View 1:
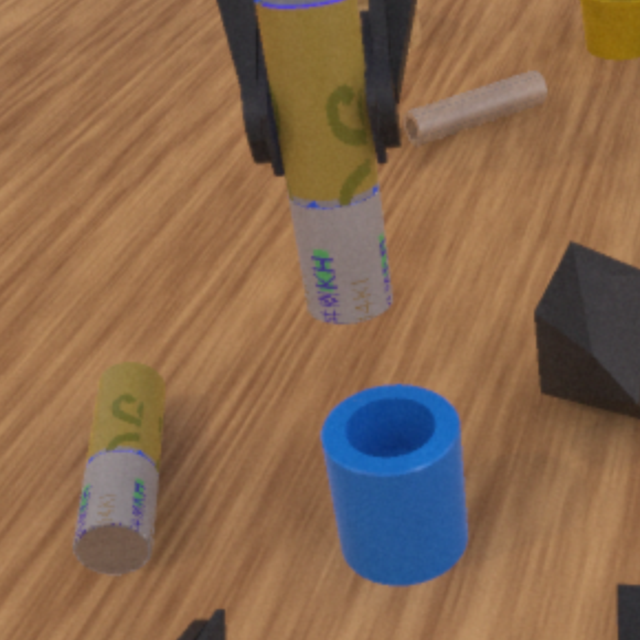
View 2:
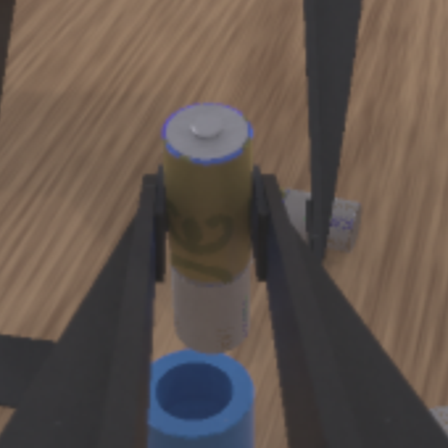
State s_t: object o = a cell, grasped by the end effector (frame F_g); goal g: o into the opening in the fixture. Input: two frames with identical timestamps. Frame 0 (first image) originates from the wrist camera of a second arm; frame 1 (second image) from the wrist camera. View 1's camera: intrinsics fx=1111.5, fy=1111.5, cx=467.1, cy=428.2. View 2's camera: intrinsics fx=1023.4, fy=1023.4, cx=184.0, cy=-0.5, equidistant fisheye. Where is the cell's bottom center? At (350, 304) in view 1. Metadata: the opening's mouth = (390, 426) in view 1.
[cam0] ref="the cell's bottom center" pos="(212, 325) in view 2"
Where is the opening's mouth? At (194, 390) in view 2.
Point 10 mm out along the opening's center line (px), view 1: (384, 383)
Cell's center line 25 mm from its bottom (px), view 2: (210, 238)
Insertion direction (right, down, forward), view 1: [0.05, 0.75, 0.66]
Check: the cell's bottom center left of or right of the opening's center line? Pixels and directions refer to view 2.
Right
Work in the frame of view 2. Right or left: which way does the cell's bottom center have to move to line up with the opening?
Left
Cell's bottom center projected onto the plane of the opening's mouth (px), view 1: (366, 414)
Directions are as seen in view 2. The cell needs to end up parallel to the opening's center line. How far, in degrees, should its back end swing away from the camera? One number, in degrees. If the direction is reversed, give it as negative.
6
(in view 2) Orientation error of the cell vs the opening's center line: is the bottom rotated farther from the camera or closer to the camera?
Farther
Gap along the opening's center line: 24.1 mm
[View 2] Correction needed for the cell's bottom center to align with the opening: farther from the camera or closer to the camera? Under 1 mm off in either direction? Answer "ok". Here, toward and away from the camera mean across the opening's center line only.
Farther
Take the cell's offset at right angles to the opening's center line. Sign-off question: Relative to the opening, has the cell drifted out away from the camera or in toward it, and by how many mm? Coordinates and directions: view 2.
In toward the camera, 4.0 mm
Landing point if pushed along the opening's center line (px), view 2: (215, 404)
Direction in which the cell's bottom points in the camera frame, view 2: [0.03, 0.82, 0.57]
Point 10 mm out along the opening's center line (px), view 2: (192, 359)
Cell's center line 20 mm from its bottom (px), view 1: (334, 191)
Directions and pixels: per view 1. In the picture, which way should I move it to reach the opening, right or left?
right
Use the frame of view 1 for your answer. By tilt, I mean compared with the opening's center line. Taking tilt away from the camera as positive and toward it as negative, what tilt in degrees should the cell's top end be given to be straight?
-6°
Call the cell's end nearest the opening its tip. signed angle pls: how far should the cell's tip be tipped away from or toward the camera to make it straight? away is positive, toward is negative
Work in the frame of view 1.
+6°
